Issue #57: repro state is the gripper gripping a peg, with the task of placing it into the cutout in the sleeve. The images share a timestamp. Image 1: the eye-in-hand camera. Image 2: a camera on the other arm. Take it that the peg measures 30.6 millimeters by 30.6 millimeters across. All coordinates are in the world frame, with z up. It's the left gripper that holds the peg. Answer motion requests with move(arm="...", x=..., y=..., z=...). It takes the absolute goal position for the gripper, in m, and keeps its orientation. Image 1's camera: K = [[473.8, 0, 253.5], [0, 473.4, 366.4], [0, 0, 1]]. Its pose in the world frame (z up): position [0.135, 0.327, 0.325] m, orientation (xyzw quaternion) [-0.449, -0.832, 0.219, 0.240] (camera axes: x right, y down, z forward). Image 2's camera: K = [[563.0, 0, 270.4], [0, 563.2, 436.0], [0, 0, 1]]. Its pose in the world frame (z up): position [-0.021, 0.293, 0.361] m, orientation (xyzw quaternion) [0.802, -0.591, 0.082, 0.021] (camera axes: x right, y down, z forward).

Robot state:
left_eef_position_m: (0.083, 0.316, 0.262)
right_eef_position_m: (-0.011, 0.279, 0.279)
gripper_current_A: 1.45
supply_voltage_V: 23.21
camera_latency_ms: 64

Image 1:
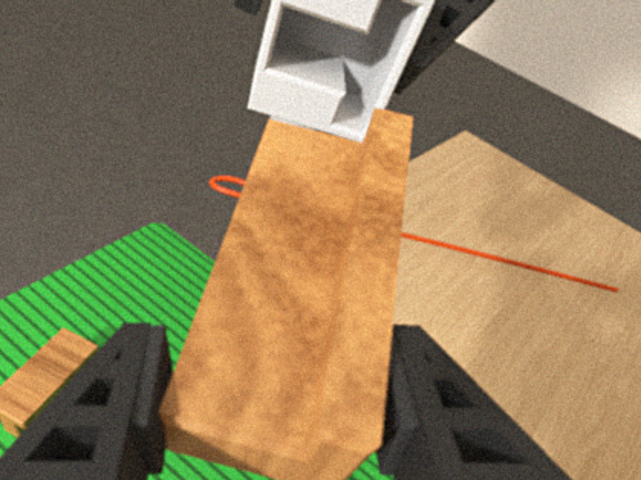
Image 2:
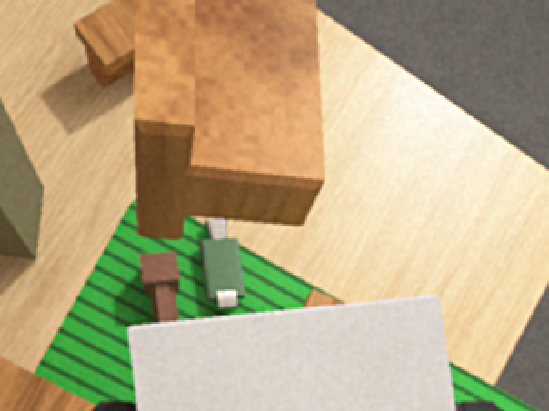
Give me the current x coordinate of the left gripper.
0.083
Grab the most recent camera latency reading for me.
64 ms
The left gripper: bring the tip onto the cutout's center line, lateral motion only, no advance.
move(arm="left", x=0.084, y=0.314, z=0.274)
